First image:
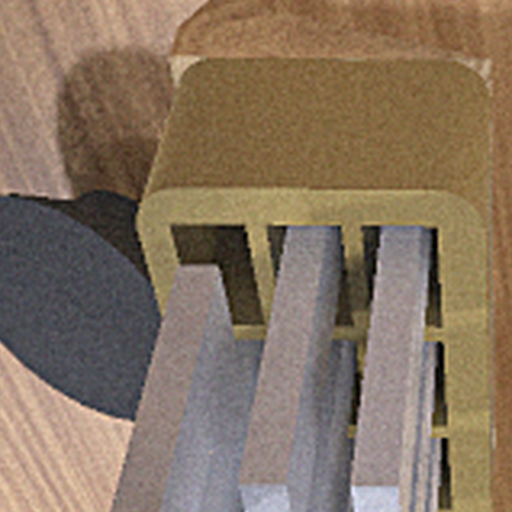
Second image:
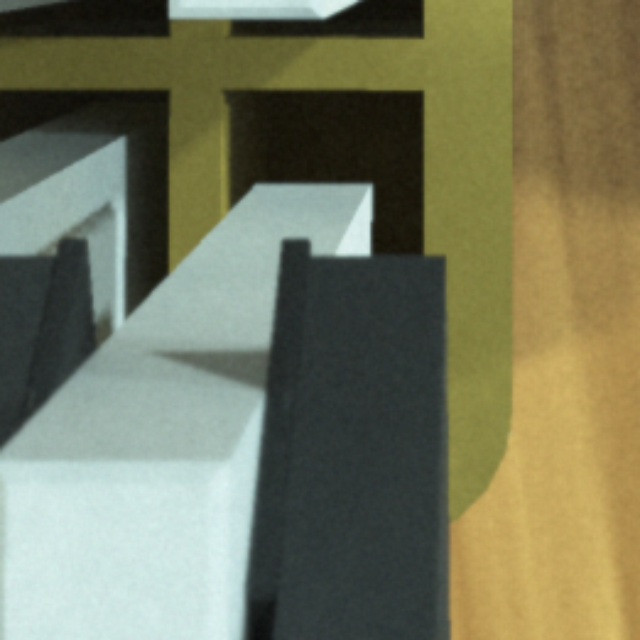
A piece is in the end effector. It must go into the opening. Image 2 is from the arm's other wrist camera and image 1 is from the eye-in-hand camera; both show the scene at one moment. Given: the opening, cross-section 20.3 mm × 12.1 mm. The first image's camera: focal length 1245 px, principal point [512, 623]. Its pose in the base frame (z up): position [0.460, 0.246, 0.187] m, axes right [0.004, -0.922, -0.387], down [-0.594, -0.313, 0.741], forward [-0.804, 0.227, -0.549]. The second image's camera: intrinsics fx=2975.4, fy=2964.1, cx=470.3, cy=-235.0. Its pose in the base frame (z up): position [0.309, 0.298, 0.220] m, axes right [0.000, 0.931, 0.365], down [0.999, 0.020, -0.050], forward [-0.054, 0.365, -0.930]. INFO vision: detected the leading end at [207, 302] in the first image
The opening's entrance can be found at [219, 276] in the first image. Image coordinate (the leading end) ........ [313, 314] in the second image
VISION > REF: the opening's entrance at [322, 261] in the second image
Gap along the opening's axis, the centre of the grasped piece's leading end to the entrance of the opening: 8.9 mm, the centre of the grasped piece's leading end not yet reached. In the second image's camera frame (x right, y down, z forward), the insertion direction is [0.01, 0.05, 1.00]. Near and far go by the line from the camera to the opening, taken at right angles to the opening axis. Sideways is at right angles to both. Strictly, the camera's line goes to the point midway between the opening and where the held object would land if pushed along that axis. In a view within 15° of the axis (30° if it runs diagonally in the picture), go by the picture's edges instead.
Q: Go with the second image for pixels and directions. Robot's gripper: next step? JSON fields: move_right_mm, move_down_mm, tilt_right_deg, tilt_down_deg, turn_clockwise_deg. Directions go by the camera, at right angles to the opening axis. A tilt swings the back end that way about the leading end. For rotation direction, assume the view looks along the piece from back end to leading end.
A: {"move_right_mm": -0.1, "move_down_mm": -2.0, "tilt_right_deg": 0, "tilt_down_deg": 0, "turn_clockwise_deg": 0}
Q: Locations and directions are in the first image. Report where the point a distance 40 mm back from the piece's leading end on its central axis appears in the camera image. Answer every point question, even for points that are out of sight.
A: [162, 488]
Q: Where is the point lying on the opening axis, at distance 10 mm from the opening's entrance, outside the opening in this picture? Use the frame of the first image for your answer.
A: [209, 316]
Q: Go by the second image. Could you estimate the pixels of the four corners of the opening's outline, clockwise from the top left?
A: [221, 89], [424, 89], [423, 434], [219, 433]
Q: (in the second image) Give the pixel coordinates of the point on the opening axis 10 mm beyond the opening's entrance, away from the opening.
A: [311, 281]
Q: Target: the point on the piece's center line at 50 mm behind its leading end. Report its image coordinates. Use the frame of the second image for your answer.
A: [234, 478]
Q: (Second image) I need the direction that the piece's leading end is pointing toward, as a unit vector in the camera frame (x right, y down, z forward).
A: [0.01, 0.05, 1.00]
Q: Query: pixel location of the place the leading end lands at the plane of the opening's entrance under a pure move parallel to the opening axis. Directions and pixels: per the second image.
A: [323, 294]
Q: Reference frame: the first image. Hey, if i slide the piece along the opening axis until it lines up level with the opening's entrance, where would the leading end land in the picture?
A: [216, 266]
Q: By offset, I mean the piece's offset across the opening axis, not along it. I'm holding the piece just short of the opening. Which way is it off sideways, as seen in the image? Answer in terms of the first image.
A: Left.
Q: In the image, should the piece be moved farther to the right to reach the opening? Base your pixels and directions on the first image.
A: Yes
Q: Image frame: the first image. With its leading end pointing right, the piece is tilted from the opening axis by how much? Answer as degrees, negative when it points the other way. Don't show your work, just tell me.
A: 0
